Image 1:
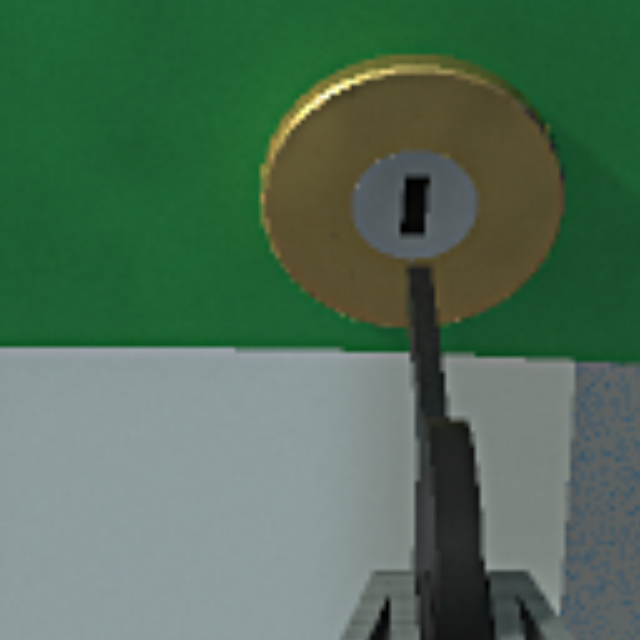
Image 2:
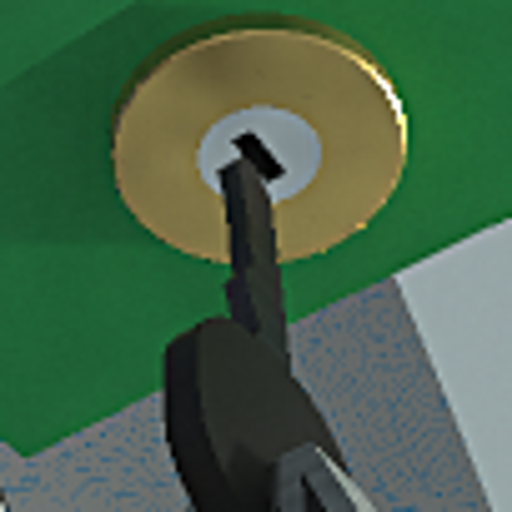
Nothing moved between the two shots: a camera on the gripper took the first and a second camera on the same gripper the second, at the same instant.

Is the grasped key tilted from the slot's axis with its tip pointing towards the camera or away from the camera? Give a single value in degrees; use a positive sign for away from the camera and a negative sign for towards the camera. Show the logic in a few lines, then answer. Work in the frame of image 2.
If it were straight, the grasped key would be seen about 37° from end-on
It's seen about 34° from end-on
Its tail end leans 37 - 34 = 3° towards the camera, so its tip points away from the camera
=> 3

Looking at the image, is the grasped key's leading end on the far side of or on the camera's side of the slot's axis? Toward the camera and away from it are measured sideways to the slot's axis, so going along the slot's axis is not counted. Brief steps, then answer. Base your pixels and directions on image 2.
Image 2: tip at [239, 166], slot at [259, 156]
Image 1: tip at [416, 277], slot at [414, 206]
Let g be the gap along the axis, d the offset away from image 2's camera, and s the offset to the right in image 2
s ≈ -2.1 mm
In image 2 it looks 0.7 mm out along the axis: 0.6 g + 0.8 d + 0.01 s = 0.7
In image 1 it looks 7.1 mm out along the axis: 0.48 g - 0.7 d - 0.53 s = 7.1
Solving: g = 6.6 mm, d = -4.0 mm
=> Camera's side

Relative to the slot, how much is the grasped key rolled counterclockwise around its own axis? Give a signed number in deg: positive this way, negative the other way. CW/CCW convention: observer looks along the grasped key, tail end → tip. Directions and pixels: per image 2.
3
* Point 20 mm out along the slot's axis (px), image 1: [428, 311]
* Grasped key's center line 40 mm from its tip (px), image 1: [444, 568]
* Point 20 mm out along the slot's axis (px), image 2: [278, 282]
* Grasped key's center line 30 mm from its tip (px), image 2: [259, 370]
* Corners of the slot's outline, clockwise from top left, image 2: [231, 140], [251, 129], [287, 173], [267, 183]
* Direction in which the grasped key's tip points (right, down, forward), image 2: [0.00, -0.78, 0.62]
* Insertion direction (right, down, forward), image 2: [-0.03, -0.81, 0.59]
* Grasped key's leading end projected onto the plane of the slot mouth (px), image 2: [234, 128]
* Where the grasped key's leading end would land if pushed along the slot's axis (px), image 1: [412, 244]

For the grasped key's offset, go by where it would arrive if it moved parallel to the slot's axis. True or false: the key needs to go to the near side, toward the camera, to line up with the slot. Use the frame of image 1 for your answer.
True
